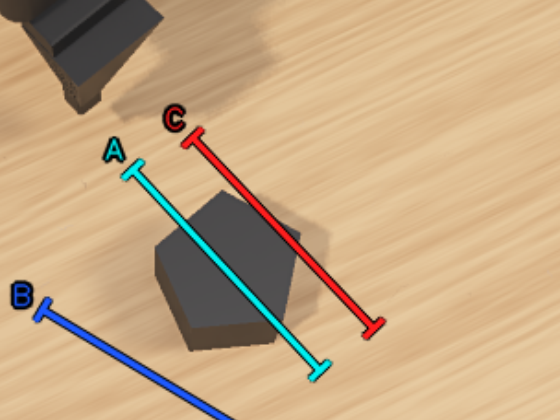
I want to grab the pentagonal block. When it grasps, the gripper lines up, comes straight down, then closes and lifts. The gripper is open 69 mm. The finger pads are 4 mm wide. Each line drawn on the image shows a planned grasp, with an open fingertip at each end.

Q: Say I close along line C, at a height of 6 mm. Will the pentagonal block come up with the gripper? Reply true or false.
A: false
